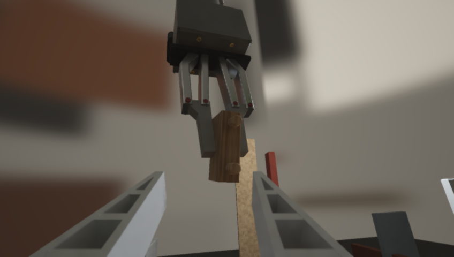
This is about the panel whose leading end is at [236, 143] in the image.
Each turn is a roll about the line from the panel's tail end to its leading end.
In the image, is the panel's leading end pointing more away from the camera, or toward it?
Toward
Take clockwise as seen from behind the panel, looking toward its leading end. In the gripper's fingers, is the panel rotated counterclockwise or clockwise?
Counterclockwise
